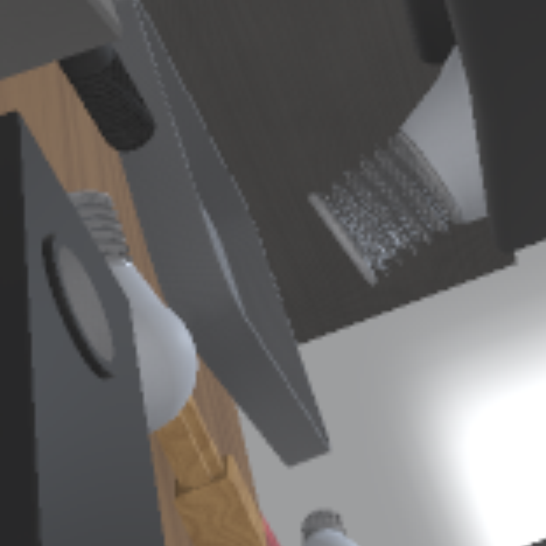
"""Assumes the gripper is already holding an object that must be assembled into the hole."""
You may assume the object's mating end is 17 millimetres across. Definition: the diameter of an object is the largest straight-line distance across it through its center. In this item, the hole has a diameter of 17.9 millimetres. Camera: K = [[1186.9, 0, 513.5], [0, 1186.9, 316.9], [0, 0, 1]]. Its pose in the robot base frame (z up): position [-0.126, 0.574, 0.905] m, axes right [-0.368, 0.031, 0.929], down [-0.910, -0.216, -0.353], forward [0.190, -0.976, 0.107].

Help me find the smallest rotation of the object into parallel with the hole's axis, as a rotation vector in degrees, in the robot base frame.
[4, -14, 0]
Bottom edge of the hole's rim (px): [110, 361]
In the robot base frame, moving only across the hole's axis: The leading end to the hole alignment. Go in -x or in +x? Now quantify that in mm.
+x, 4 mm
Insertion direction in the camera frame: [-0.93, 0.35, -0.11]
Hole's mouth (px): [87, 304]
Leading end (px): [339, 241]
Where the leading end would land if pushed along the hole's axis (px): [95, 331]
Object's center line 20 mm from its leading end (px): [448, 165]
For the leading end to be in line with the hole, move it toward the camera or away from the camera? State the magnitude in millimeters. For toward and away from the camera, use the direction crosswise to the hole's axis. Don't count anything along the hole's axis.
Unclear from this view: probably between 4 mm toward and 6 mm away. A closer look or another angle would help.
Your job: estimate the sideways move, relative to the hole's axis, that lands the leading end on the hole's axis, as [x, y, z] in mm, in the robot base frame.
[4.3, 0.0, 0.0]
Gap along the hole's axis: 37 mm
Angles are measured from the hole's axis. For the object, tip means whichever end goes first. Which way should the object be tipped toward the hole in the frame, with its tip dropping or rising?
rising
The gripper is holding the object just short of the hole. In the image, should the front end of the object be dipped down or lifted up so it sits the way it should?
up
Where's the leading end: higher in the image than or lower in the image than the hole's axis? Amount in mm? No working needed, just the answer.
Lower, 4 mm
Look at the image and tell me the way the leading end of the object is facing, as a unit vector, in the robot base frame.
[-0.25, -0.07, -0.97]
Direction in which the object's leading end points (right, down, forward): [-0.81, 0.58, -0.09]
